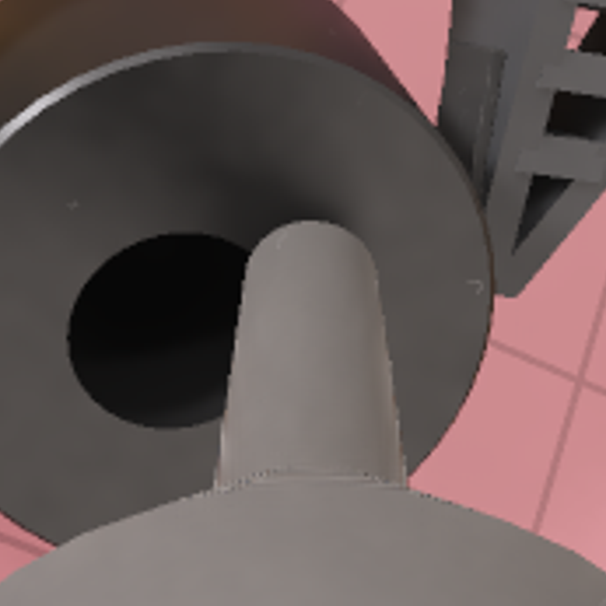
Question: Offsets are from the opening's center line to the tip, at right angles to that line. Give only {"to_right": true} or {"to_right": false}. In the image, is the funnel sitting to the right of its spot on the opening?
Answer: {"to_right": true}
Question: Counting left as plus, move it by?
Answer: 9 mm
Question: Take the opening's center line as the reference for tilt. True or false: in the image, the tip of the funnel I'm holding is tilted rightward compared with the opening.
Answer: True
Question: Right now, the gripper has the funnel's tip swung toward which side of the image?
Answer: Right
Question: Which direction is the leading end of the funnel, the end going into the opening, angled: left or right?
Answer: right
